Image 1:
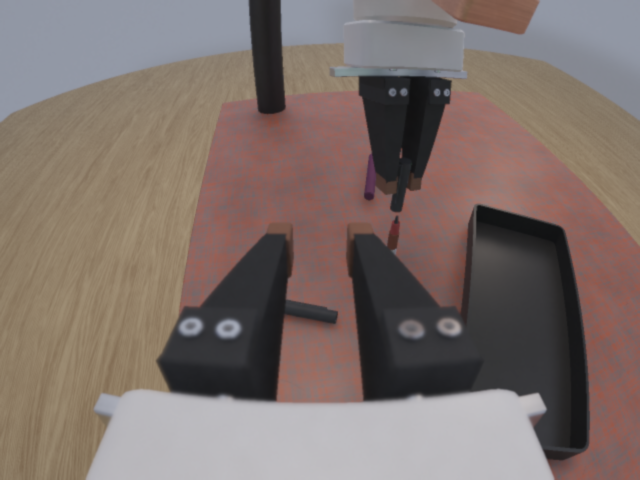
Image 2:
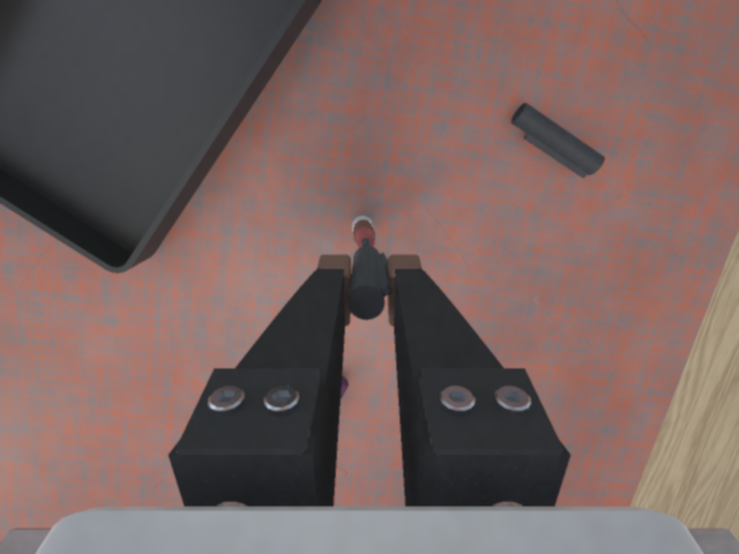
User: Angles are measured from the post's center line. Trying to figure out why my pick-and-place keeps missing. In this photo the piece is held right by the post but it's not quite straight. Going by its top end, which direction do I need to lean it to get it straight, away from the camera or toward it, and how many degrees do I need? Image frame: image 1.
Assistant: Toward the camera, 3°

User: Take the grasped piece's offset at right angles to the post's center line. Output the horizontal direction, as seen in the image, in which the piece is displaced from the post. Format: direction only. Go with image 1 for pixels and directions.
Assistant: left

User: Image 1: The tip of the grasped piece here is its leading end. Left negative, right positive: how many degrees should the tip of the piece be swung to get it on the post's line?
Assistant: 2°

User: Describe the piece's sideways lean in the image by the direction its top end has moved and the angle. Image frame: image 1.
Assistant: Right, 2°

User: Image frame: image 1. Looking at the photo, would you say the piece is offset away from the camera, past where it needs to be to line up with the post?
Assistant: Yes

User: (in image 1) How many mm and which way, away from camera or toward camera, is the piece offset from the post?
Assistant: 3.0 mm away from the camera.

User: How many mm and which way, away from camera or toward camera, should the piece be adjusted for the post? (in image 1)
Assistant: 3.0 mm toward the camera.
